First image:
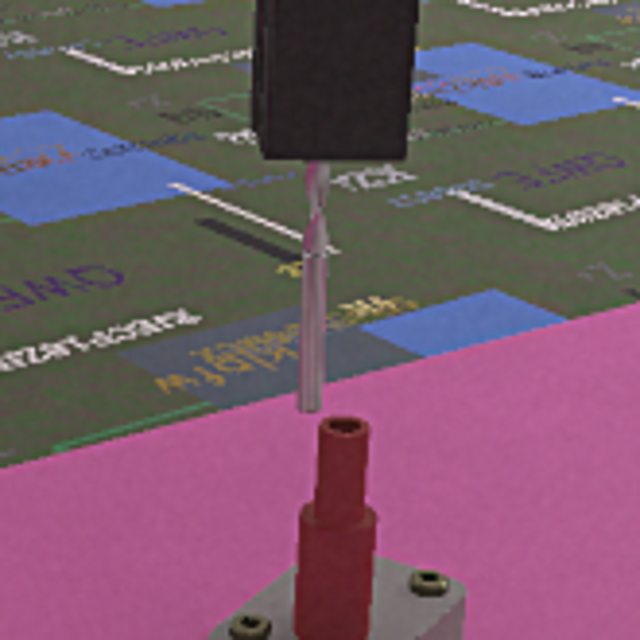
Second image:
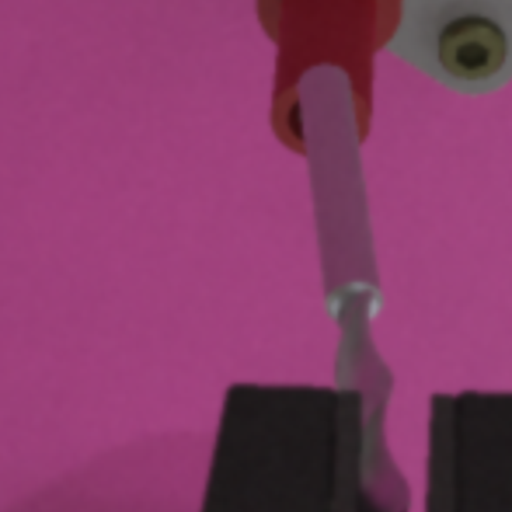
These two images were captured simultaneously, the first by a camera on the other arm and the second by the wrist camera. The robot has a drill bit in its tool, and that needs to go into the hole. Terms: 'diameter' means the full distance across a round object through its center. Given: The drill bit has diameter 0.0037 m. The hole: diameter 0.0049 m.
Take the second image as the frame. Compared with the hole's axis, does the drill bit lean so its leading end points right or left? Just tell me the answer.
Left
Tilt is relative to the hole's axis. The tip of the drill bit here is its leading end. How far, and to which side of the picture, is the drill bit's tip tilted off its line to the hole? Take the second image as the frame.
8° to the left
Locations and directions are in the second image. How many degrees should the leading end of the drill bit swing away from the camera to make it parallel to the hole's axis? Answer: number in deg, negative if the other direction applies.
-1
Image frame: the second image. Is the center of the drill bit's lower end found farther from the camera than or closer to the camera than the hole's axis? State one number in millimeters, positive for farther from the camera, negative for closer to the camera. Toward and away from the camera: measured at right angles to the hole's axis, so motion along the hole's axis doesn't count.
-5.3
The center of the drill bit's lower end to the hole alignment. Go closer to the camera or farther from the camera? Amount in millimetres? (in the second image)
Farther, 5.3 mm
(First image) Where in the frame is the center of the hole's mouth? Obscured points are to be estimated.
[344, 425]
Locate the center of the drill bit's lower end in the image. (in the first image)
[309, 410]
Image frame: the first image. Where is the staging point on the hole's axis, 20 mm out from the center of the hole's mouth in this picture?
[353, 294]
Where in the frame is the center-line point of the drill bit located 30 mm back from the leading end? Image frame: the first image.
[316, 204]
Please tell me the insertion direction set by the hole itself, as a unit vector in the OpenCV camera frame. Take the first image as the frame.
[-0.07, 0.98, 0.20]
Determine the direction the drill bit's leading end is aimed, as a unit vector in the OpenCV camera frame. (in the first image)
[-0.04, 1.00, 0.07]
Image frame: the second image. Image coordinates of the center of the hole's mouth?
[320, 120]
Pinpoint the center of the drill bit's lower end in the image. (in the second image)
[323, 82]
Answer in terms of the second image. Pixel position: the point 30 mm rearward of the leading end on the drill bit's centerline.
[365, 385]
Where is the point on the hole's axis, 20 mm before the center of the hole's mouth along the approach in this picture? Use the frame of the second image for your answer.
[306, 311]
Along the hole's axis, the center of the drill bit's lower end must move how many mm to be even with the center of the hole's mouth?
2.2 mm
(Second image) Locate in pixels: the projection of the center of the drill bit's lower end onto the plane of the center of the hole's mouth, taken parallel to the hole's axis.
[325, 63]
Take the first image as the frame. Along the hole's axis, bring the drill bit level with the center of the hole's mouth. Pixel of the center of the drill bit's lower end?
[308, 424]
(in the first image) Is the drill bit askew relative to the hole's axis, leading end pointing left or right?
Right
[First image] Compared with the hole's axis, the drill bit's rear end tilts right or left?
Left
